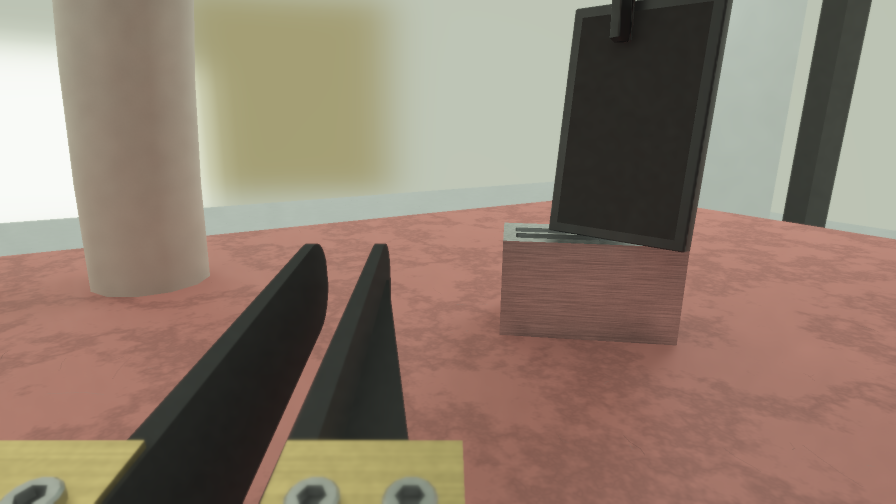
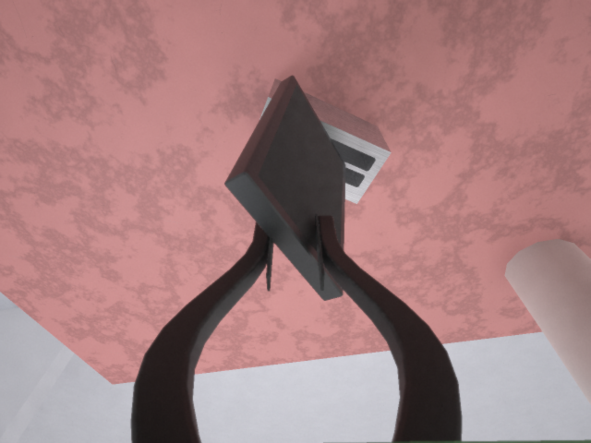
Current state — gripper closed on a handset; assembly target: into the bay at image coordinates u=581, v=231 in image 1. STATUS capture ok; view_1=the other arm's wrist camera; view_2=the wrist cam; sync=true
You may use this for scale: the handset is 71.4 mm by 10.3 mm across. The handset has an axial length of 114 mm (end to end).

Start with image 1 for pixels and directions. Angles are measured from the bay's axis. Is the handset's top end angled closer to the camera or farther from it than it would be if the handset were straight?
It's angled farther from the camera.
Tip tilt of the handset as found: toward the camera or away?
As found, the tip is tilted 6° toward the camera.
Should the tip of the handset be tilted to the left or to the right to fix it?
The tip should be tilted to the right.
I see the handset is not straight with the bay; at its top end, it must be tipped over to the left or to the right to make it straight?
It must be tipped to the left.
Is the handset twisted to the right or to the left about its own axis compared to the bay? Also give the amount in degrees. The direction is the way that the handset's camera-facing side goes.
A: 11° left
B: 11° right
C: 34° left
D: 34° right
C
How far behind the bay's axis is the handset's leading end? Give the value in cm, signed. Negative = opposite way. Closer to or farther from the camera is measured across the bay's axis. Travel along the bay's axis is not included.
-2.08
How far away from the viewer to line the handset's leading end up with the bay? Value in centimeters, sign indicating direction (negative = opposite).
2.08
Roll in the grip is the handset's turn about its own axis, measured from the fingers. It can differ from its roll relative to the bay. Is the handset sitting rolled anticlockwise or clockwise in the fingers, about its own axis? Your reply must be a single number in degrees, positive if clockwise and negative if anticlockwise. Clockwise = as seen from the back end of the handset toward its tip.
-32
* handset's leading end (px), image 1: (613, 239)
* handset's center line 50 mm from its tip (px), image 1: (628, 140)
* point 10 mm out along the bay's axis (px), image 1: (582, 214)
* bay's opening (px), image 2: (317, 163)
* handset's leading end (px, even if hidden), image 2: (315, 127)
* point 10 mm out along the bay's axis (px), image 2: (318, 169)
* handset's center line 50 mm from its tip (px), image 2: (307, 165)
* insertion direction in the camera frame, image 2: [0.03, -0.59, 0.81]
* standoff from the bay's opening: 0.14 cm
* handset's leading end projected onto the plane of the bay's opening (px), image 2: (315, 126)
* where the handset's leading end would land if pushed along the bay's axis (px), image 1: (613, 242)
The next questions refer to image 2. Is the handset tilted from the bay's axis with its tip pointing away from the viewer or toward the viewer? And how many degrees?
toward, 3°
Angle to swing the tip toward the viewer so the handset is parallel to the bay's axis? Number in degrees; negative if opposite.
-3
